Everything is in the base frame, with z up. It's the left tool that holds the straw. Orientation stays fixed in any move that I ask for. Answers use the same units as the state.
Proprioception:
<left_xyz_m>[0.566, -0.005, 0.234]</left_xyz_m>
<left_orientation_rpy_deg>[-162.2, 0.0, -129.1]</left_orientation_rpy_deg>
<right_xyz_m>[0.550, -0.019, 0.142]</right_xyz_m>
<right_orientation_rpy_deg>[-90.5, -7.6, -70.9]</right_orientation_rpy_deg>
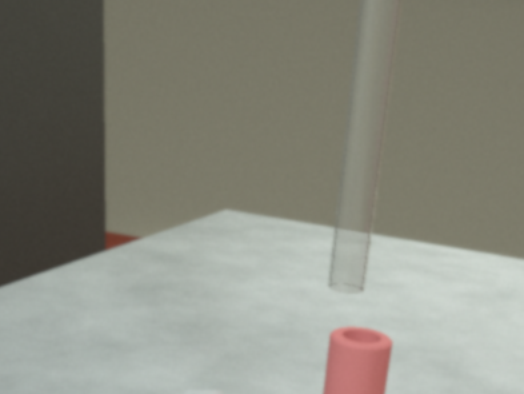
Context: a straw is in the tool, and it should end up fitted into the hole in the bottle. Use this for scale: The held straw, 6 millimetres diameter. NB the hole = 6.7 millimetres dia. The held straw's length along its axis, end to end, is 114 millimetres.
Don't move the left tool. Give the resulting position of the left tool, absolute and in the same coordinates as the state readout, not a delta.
[0.566, -0.005, 0.234]

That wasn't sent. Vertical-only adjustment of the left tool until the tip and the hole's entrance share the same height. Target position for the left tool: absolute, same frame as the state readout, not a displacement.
[0.566, -0.005, 0.226]
